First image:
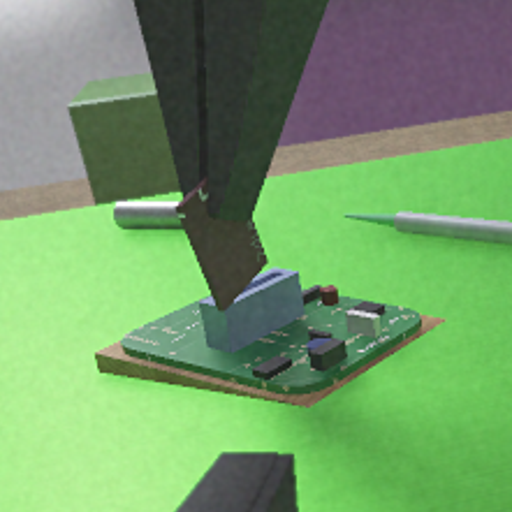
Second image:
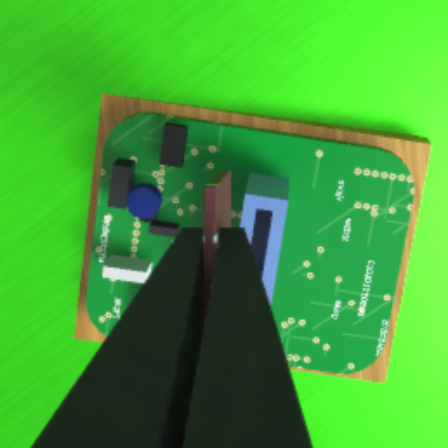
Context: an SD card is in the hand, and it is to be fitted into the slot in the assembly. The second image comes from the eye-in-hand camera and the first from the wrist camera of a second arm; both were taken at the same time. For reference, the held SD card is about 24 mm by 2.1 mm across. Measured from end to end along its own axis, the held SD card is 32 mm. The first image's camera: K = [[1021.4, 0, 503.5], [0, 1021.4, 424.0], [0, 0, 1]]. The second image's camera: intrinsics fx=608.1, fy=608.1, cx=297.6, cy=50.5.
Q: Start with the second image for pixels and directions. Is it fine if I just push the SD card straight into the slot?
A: Not yet. Swing the SD card's tail end 15° to the far side, pivoting on its leading end. Roll it 9° clockwise, as seen from its tail end. Shift the SD card 8 mm right and 9 mm to the far side. Then push it straight in.
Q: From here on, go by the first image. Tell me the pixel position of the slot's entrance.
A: (250, 286)
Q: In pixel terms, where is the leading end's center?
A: (244, 286)
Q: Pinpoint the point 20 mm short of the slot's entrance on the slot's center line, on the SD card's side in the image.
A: (239, 218)
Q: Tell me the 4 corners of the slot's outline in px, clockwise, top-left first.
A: (213, 300), (275, 271), (284, 273), (223, 302)
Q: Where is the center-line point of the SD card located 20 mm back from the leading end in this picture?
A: (219, 223)
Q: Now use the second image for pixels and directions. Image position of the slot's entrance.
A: (256, 263)
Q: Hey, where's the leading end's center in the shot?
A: (225, 226)
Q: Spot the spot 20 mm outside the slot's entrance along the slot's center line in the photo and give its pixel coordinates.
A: (248, 315)
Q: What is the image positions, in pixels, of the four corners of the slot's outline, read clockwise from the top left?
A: (256, 208), (273, 211), (255, 317), (239, 315)
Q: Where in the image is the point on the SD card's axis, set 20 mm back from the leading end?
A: (216, 246)
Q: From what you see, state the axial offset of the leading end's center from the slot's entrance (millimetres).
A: 4 mm
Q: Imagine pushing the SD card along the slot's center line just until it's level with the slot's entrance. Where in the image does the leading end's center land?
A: (228, 217)
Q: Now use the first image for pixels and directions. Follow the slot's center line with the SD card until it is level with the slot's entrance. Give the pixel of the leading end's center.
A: (246, 301)
